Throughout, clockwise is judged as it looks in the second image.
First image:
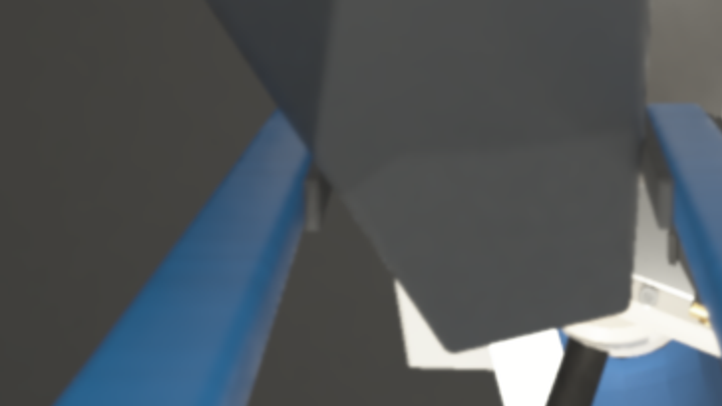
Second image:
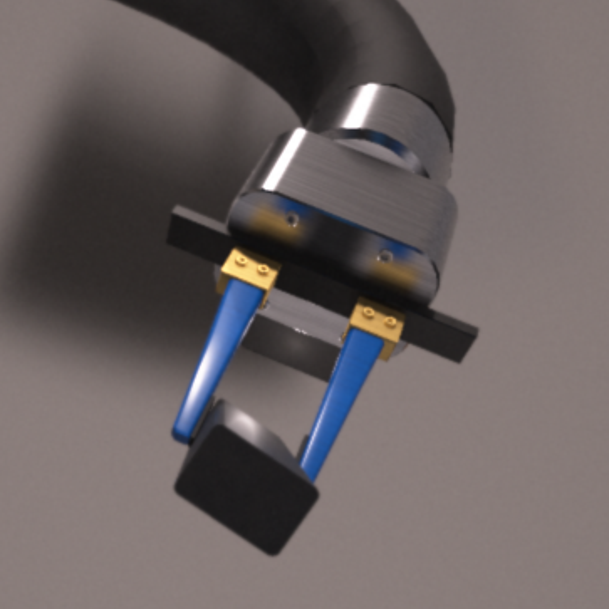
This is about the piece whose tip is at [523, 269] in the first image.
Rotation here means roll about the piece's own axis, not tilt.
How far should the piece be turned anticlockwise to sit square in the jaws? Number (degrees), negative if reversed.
11.9
